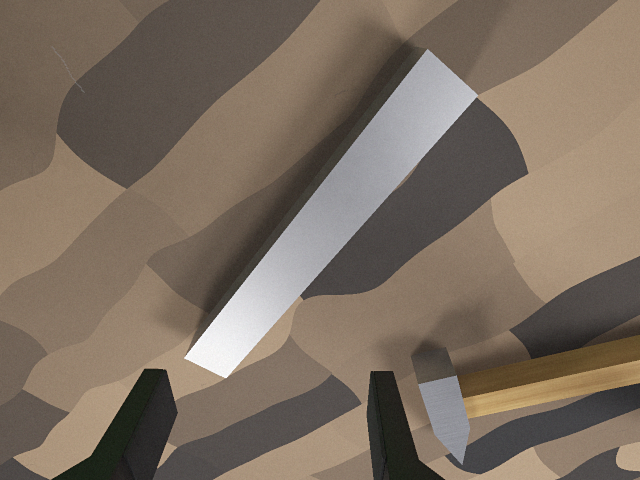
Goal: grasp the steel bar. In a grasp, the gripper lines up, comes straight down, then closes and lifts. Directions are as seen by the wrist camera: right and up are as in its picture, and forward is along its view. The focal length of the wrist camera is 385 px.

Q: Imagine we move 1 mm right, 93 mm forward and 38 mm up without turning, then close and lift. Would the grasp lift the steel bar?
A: No

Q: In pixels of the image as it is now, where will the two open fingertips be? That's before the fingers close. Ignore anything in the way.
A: (236, 259) and (348, 260)
